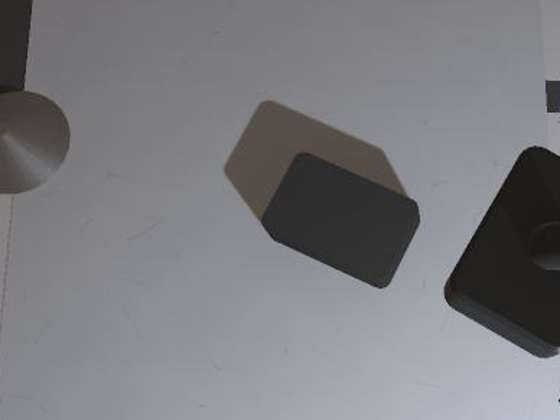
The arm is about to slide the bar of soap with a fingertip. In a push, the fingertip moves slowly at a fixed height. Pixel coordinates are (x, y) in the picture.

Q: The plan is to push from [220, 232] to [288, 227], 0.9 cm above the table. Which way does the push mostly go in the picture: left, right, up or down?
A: right

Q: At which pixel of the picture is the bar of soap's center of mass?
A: [342, 220]

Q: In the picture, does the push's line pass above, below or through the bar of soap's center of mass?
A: Through it

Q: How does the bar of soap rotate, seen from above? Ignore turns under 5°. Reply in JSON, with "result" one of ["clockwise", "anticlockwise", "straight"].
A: {"result": "straight"}
